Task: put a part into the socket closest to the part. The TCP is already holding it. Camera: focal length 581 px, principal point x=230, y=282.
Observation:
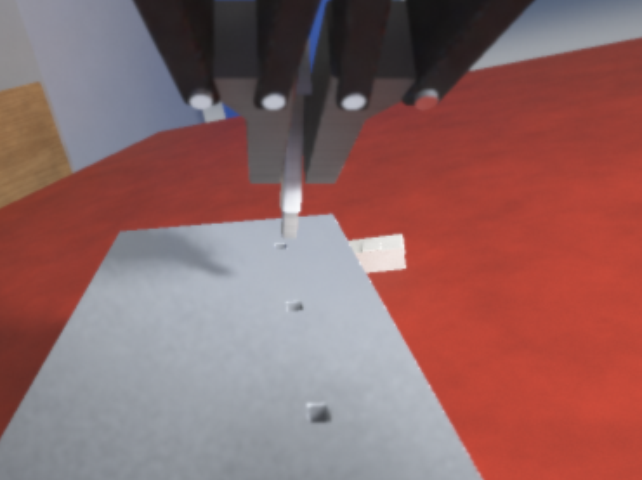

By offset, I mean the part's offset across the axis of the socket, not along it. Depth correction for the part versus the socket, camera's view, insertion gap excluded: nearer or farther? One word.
nearer
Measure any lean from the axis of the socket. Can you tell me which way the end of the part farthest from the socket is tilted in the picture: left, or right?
Right
